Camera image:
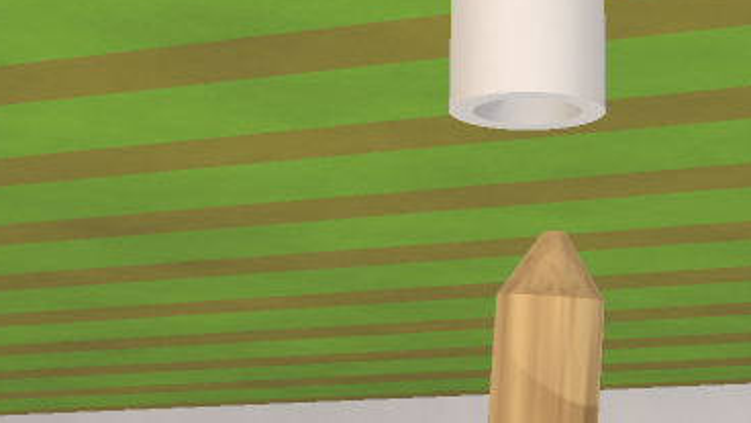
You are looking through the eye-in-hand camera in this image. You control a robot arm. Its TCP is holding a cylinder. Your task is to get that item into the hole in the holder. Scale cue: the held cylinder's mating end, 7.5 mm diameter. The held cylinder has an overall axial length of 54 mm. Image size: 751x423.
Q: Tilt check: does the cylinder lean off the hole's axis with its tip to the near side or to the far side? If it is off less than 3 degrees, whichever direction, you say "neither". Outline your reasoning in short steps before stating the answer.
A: Tip at (554,231)
10 mm back along its center line: (545,378)
If it were straight, that would be at (554,378)
The difference has a component of 2.1 px to the far side
At about 1.73 px/mm, that's 2.1 / 1.73 = 1.2 mm
Its tail end leans asin(1.2 / 10) = 7° that way, so its tip points to the near side
Answer: near side
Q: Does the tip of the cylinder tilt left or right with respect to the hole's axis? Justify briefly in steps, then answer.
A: Tip at (554,231)
10 mm back along its center line: (545,378)
If it were straight, that would be at (554,378)
The difference has a component of 9.4 px left
At about 14.59 px/mm, that's 9.4 / 14.59 = 0.6 mm
Its tail end leans asin(0.6 / 10) = 3° that way, so its tip points right
Answer: right
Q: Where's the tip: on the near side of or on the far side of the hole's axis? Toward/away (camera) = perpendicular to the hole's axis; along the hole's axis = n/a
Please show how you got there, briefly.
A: Tip at (554,231), hole at (527,111)
Gap along the axis ≈ 9.2 mm
Pushed straight in, it lands at (554,103)
Its miss has a component of 8.0 px to the near side
Scale that way ≈ 3.39 px/mm
Offset = 8.0 / 3.39 = 2.4 mm
Answer: near side
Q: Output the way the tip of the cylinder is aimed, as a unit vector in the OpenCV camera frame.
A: [0.07, -0.97, 0.24]
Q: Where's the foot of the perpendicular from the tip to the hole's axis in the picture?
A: (526,237)
